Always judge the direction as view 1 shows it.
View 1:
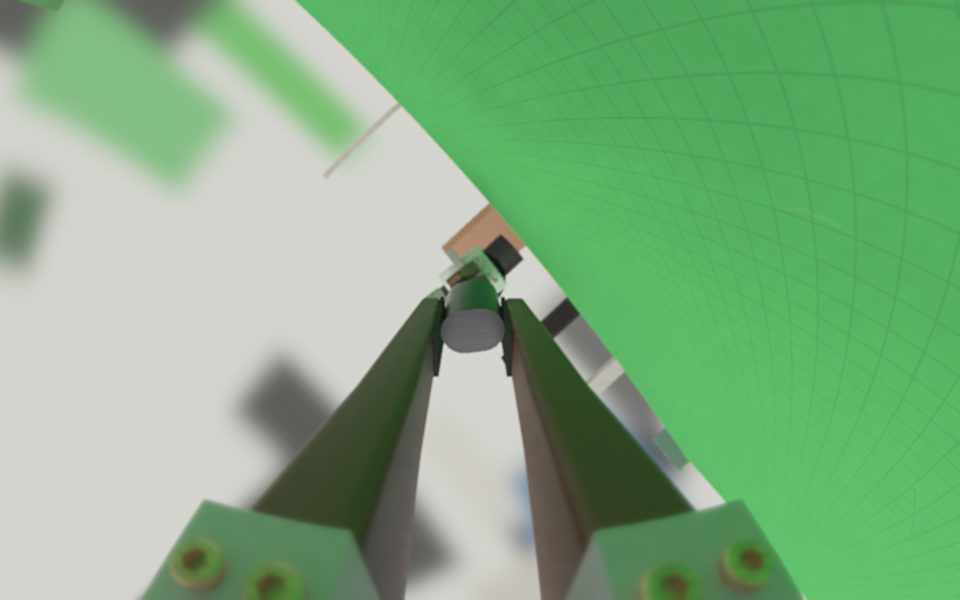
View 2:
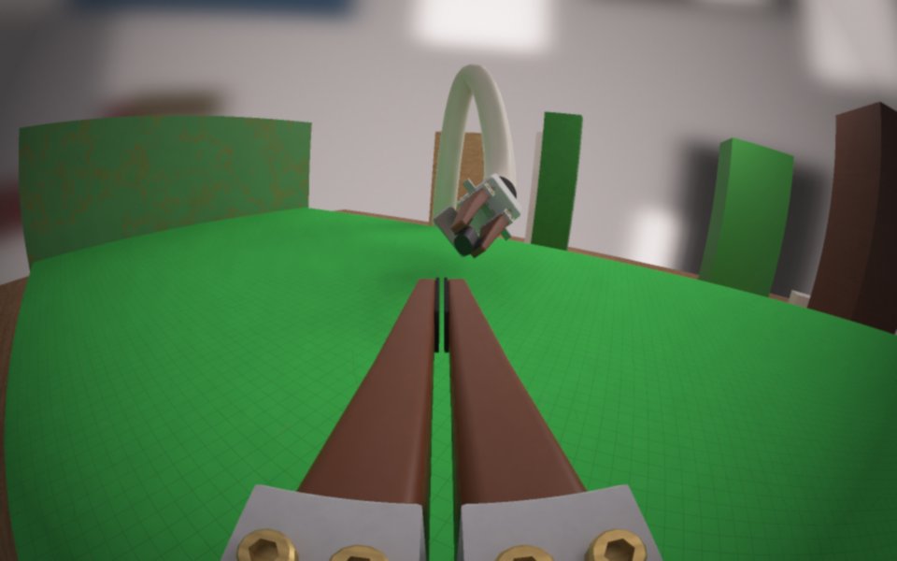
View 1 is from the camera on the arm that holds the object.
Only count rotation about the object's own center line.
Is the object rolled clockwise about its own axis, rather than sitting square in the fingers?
No
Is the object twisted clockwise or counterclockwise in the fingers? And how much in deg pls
Counterclockwise, 8°
